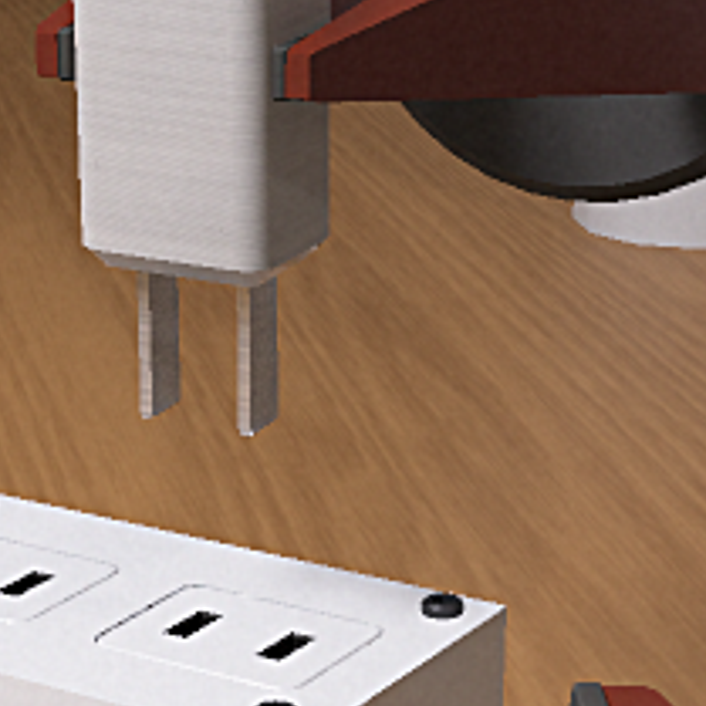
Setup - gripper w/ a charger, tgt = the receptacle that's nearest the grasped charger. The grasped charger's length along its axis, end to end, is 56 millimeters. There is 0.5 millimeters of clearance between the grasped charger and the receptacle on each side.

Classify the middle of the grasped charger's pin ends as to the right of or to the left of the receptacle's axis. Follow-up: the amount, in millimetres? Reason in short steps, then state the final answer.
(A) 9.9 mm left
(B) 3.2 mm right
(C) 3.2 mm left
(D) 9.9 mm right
Tip at (209, 419), receptacle at (238, 635)
Gap along the axis ≈ 25.6 mm
Pushed straight in, it lands at (210, 628)
Its miss has a component of 27.9 px to the left
Scale that way ≈ 8.65 px/mm
Offset = 27.9 / 8.65 = 3.2 mm
Answer: C
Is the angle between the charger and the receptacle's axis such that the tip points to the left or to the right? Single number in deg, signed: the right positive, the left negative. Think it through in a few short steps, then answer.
Tip at (209, 419)
30 mm back along its center line: (204, 160)
If it were straight, that would be at (207, 157)
The difference has a component of 3.0 px to the left
At about 9.23 px/mm, that's 3.0 / 9.23 = 0.3 mm
Its rear end leans asin(0.3 / 30) = 1° that way, so its tip points to the right
Answer: 1
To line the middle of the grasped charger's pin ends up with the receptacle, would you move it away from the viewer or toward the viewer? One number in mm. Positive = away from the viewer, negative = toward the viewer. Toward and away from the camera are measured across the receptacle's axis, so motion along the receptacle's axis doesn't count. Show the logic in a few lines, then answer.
Tip at (209, 419), receptacle at (238, 635)
Gap along the axis ≈ 25.6 mm
Pushed straight in, it lands at (210, 628)
Its miss has a component of 6.5 px away from the viewer
Scale that way ≈ 3.3 px/mm
Offset = 6.5 / 3.3 = 2.0 mm
Answer: -2.0
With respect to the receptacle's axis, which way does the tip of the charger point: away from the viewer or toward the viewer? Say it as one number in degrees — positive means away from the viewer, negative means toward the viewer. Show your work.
Tip at (209, 419)
30 mm back along its center line: (204, 160)
If it were straight, that would be at (207, 157)
The difference has a component of 2.8 px toward the viewer
At about 2.1 px/mm, that's 2.8 / 2.1 = 1.3 mm
Its rear end leans asin(1.3 / 30) = 2° that way, so its tip points away from the viewer
Answer: 2
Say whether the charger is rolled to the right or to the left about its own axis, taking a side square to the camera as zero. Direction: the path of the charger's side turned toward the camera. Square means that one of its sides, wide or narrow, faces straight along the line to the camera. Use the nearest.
Left
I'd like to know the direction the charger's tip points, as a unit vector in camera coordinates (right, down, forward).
[0.05, 0.91, 0.42]
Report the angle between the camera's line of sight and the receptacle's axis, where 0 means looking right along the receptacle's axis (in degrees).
67
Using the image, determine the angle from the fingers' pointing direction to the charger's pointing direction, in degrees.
93
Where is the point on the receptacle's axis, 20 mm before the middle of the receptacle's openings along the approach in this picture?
(238, 471)
